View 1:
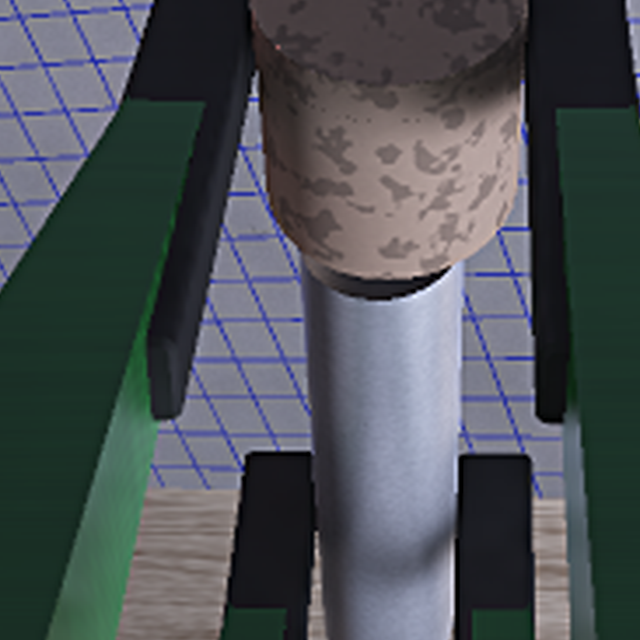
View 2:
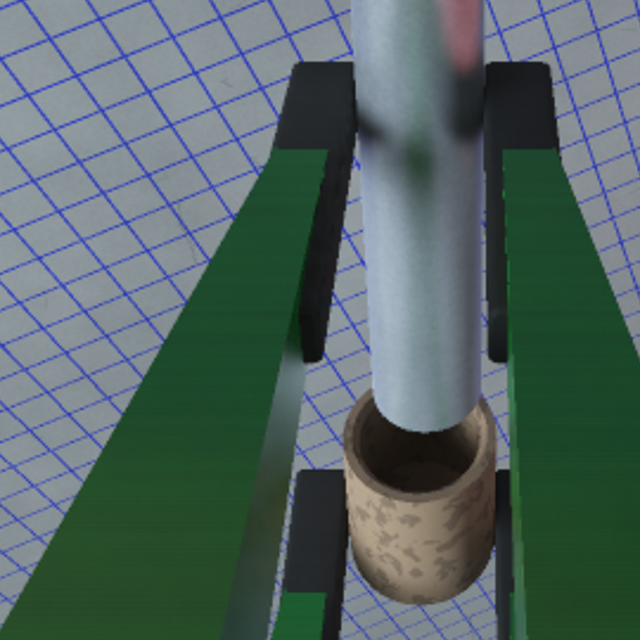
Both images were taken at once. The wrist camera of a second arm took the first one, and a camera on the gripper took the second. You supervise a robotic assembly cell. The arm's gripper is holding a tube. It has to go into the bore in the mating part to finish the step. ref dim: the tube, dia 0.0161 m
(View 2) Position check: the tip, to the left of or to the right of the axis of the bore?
Right
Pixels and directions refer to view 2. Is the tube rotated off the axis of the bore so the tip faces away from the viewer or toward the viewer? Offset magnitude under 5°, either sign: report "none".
none
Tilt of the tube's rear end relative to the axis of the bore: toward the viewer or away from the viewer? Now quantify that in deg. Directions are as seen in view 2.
0°
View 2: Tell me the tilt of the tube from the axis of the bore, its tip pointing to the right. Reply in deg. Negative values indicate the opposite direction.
0
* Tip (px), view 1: (381, 230)
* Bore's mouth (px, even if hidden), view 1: (392, 174)
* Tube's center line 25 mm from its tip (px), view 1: (384, 382)
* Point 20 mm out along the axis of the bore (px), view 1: (394, 307)
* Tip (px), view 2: (427, 385)
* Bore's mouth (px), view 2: (419, 432)
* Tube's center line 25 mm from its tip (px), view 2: (424, 258)
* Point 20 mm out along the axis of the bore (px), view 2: (417, 337)
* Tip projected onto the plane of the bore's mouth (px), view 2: (428, 427)
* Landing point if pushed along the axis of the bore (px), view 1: (380, 167)
